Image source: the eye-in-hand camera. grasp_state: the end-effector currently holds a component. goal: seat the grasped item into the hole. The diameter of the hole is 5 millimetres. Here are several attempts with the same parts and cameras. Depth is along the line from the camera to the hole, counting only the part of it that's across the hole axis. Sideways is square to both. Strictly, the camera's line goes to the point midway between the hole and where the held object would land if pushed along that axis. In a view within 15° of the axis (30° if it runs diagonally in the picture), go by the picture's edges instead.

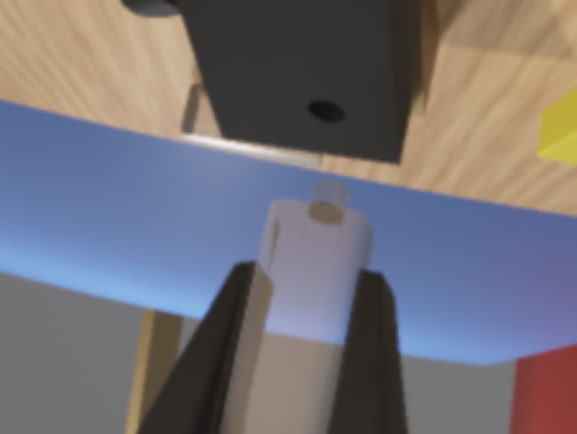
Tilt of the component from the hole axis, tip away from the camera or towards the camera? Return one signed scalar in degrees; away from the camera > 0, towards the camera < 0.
-2
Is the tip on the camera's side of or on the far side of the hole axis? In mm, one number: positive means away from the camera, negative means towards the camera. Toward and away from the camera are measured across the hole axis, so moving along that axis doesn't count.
-2.7
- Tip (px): x=331, y=187

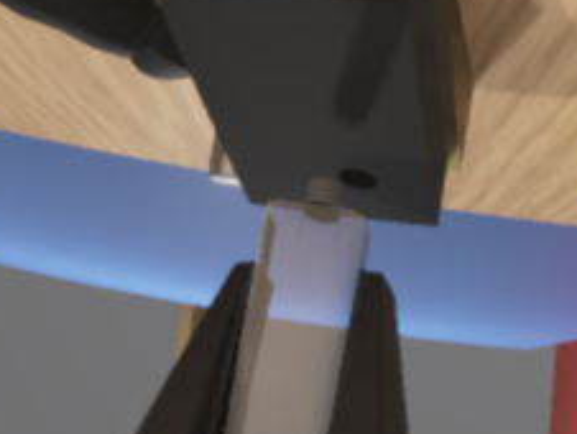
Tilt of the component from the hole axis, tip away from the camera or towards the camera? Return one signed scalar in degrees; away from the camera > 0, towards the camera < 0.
-2
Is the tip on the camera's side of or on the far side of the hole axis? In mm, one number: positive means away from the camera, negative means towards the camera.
-1.3
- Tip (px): x=326, y=185

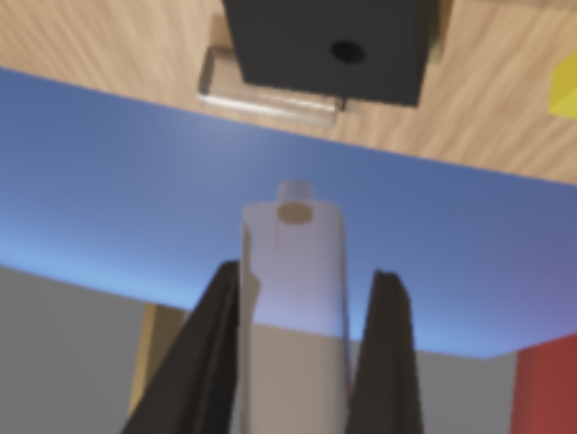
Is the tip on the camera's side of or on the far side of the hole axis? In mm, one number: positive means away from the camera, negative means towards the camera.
1.1
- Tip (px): x=295, y=187

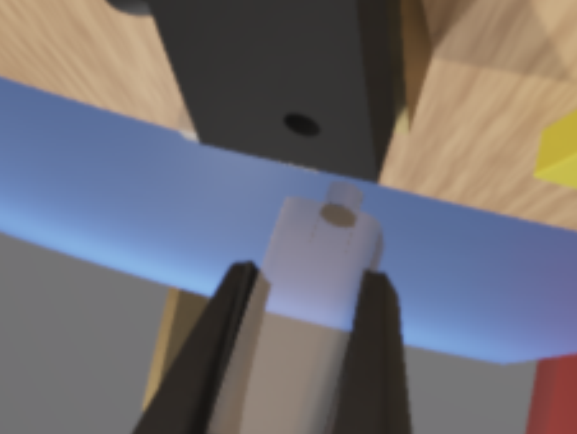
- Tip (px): x=346, y=190

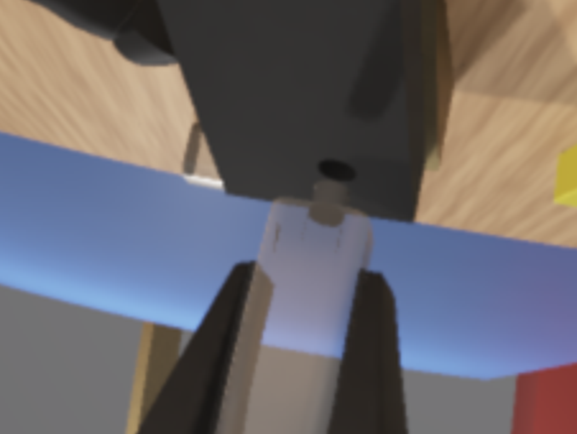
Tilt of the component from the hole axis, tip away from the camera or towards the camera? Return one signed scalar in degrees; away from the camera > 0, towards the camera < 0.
0
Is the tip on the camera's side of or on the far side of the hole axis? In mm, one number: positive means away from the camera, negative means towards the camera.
0.0
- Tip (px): x=332, y=189

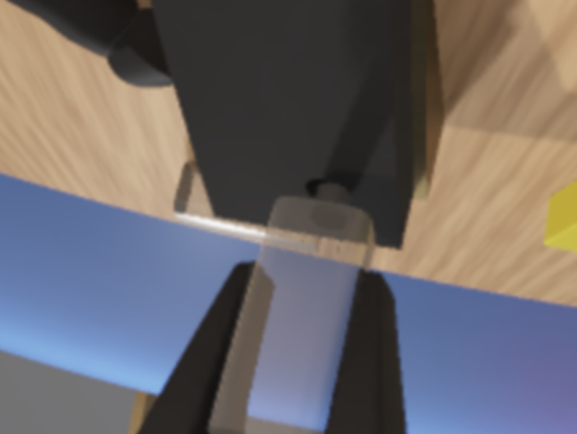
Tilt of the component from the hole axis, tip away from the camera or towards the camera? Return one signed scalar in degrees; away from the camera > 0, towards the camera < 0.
0
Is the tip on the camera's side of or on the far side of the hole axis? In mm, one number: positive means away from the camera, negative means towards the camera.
-0.8
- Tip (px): x=335, y=193

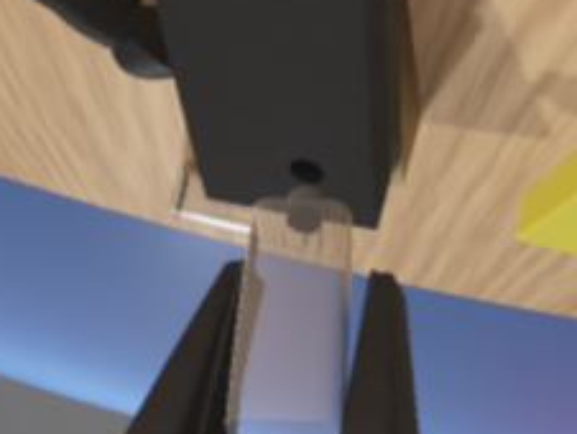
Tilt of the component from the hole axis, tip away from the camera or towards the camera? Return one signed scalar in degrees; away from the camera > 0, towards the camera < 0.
7
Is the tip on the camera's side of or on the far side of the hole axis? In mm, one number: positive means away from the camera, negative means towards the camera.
-6.3
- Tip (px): x=306, y=197

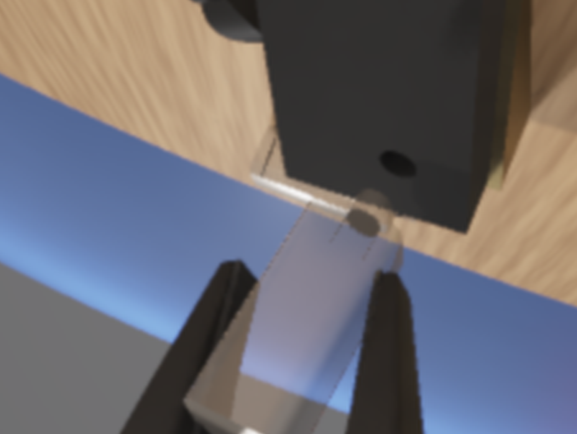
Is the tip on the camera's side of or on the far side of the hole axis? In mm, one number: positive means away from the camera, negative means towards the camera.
1.5
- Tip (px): x=376, y=200
